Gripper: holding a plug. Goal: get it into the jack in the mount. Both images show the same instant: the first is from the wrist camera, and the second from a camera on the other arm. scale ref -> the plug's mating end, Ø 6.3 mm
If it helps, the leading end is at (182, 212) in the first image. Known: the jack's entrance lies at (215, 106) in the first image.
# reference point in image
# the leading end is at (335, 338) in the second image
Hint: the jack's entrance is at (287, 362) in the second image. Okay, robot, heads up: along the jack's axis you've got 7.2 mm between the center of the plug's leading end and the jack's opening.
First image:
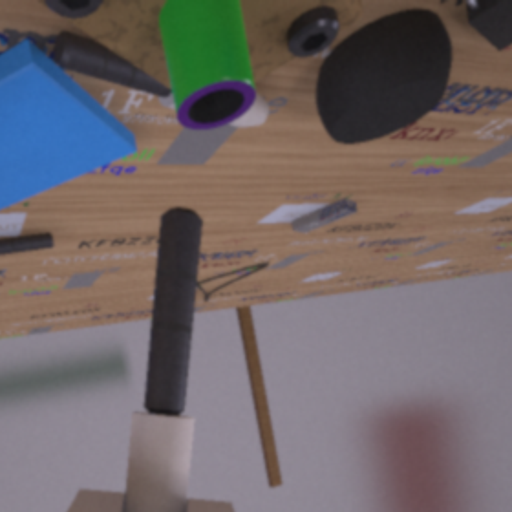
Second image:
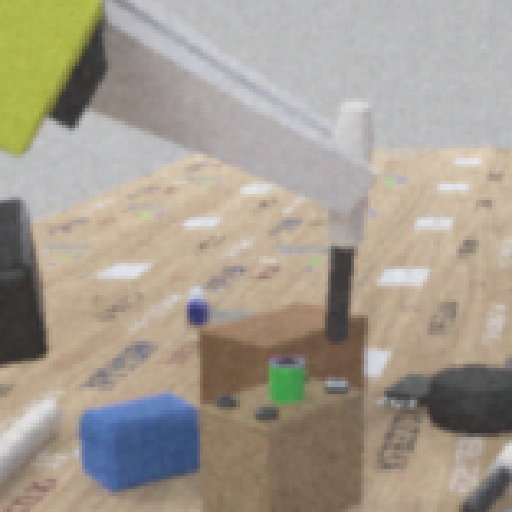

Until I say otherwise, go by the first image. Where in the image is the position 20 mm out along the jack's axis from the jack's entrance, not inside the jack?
(246, 273)
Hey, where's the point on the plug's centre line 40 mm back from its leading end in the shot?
(157, 478)
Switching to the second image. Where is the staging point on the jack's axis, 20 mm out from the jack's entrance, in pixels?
(286, 291)
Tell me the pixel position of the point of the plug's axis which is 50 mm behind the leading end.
(350, 164)
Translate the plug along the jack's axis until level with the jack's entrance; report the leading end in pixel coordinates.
(335, 364)
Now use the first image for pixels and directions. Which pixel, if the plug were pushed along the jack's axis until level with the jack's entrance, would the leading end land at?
(172, 162)
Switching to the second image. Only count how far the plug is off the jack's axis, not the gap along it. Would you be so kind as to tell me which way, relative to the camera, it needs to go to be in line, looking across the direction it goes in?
Away from the camera
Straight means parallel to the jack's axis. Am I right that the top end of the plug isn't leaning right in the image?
No
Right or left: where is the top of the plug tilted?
right
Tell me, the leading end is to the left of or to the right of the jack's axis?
Right
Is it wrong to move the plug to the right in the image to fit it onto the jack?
Yes
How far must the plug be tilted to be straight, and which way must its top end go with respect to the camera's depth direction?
17 degrees, top end away from the camera
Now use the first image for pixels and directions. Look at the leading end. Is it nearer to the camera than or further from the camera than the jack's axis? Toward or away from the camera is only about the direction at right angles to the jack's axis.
Further
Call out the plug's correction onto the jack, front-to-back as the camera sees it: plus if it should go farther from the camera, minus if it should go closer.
-11.3 mm
